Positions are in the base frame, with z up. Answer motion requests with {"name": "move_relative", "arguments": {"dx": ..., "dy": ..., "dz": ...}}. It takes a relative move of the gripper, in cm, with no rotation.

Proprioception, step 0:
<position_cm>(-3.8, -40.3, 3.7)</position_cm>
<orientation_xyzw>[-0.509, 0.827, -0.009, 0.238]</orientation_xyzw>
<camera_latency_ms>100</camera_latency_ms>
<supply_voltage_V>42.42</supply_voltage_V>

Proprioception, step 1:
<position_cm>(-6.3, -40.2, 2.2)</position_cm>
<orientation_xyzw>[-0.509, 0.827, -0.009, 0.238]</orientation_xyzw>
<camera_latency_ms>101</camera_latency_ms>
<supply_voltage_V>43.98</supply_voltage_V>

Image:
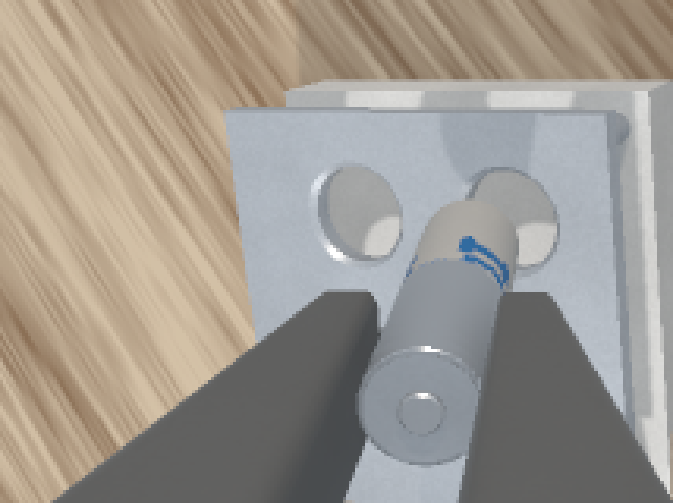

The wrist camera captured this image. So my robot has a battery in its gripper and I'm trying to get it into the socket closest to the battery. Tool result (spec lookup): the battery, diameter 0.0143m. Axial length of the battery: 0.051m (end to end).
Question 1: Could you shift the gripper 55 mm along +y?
{"name": "move_relative", "arguments": {"dx": 0.0, "dy": 5.5, "dz": 0.0}}

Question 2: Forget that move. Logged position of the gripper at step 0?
(-3.8, -40.3, 3.7)
